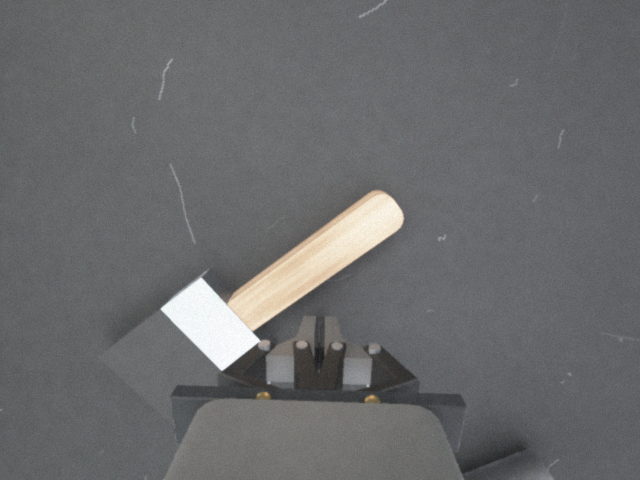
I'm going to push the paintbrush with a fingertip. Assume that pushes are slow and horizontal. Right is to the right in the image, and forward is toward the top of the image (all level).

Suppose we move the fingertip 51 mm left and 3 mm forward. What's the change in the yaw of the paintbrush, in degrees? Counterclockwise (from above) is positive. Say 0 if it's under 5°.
0

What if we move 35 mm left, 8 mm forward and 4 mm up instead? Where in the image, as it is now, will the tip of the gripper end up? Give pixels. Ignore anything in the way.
(246, 316)

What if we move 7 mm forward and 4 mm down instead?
(319, 309)

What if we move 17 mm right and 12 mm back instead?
(354, 347)
